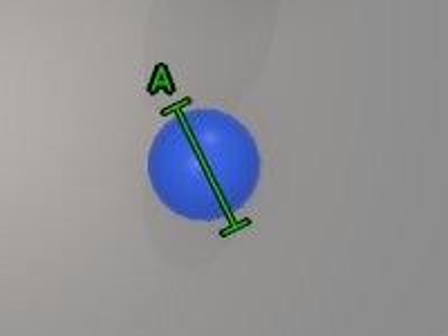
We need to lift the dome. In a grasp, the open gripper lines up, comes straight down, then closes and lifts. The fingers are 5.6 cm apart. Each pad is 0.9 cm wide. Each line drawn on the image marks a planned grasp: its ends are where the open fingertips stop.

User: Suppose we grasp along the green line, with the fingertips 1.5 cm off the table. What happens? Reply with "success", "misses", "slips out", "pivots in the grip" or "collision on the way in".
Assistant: slips out
